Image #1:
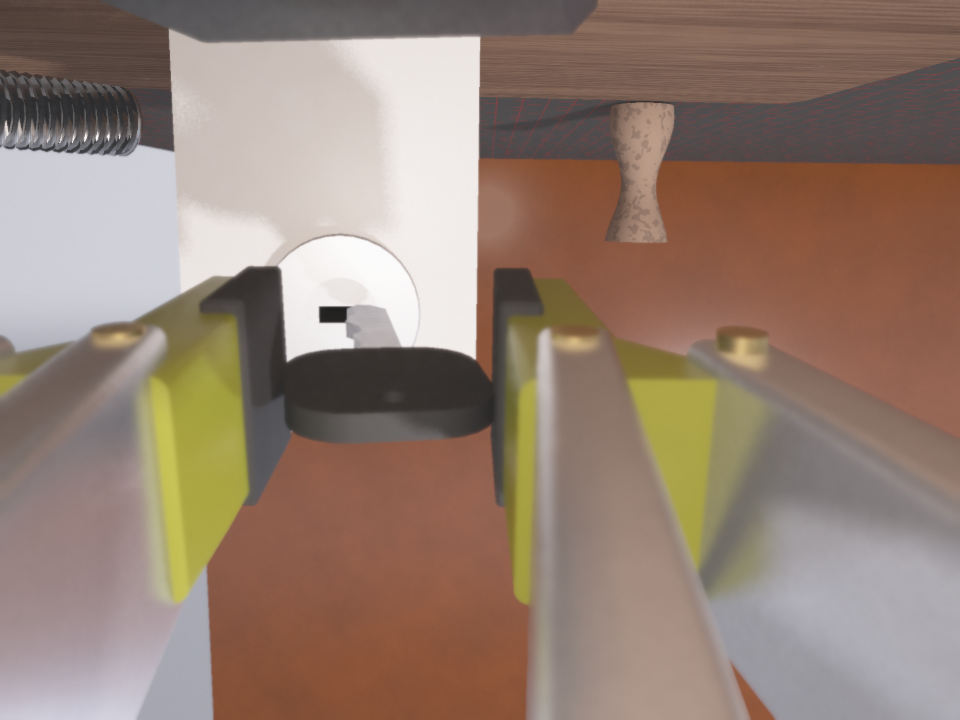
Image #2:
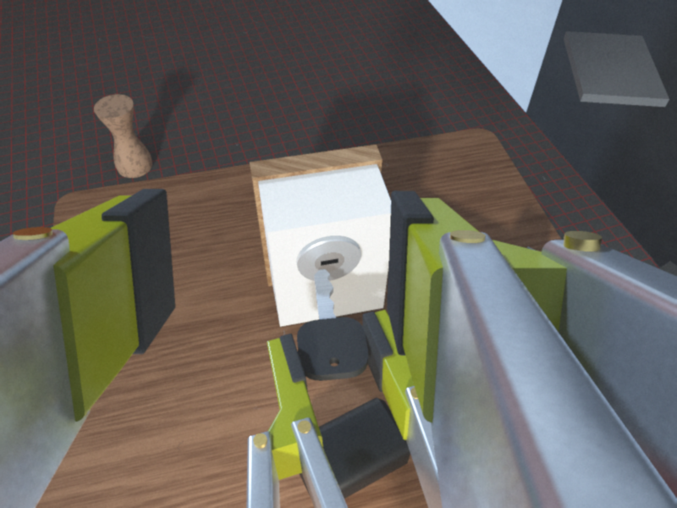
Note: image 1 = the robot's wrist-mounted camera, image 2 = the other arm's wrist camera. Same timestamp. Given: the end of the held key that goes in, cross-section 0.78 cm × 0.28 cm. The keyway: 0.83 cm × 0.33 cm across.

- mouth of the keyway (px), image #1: (341, 314)
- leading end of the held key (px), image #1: (362, 312)
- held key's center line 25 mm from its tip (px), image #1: (375, 351)
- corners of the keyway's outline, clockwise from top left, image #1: (318, 305), (363, 305), (363, 323), (318, 323)
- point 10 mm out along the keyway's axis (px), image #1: (338, 321)
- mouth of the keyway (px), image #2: (329, 262)
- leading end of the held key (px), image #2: (322, 271)
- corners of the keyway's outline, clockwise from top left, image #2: (320, 261), (338, 258), (338, 262), (320, 265)
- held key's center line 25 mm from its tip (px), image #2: (327, 314)
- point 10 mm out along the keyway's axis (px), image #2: (334, 279)
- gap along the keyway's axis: 4.0 mm
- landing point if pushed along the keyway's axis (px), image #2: (320, 264)
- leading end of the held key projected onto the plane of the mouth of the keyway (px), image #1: (363, 309)
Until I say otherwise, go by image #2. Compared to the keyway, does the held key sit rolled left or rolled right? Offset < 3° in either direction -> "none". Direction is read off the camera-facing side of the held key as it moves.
none
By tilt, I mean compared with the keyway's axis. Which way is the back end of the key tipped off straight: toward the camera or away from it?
The back end is tipped toward the camera.
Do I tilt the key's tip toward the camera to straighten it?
Yes.
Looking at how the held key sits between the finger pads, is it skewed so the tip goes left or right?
right
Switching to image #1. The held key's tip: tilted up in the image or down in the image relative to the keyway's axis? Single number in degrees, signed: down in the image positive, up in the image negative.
-8
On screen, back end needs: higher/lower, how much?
Higher, 8°
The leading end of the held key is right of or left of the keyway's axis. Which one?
right
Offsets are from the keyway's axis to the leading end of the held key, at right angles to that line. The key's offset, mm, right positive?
4.1 mm
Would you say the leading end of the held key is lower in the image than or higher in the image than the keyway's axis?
higher
